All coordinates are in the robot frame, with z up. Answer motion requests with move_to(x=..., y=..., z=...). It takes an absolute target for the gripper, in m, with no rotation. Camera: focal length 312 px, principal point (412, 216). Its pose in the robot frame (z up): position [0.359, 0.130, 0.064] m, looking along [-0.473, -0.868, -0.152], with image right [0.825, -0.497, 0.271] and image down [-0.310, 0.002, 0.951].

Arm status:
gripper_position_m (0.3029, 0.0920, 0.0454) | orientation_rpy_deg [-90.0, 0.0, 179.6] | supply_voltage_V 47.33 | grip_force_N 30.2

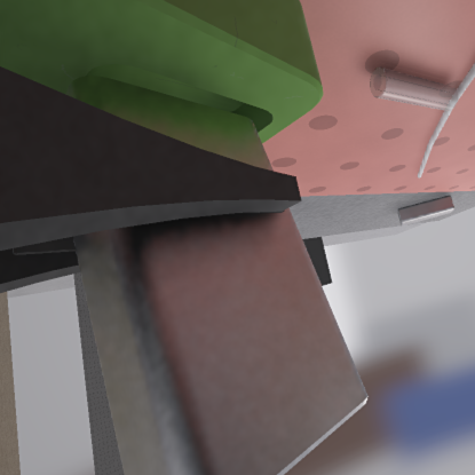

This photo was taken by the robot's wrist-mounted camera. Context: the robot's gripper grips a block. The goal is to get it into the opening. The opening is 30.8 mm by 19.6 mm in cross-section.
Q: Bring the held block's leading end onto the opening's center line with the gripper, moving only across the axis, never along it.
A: move_to(x=0.3024, y=0.0882, z=0.0454)
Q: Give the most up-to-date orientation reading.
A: [-90.0, 0.0, 179.6]
